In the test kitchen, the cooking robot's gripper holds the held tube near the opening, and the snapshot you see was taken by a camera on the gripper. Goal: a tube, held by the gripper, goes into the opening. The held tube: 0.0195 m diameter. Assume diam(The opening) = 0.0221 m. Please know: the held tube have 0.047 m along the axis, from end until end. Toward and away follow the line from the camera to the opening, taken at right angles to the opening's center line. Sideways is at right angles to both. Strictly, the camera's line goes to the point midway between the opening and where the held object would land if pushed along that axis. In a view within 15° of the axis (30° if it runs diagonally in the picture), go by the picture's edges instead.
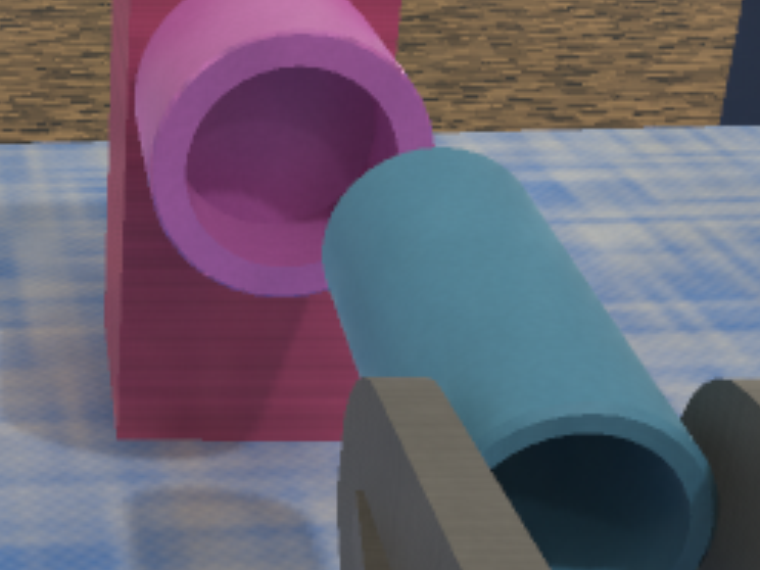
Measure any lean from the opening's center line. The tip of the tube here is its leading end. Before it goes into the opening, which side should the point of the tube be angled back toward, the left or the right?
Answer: It should be angled back toward the left.

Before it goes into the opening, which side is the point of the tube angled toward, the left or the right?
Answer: It's angled toward the right.

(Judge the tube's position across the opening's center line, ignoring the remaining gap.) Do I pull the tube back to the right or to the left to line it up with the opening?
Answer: left

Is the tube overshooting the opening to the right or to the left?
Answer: right

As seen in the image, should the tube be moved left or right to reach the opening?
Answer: Left

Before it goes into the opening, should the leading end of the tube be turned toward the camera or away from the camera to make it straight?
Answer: away

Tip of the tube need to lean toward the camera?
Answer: No
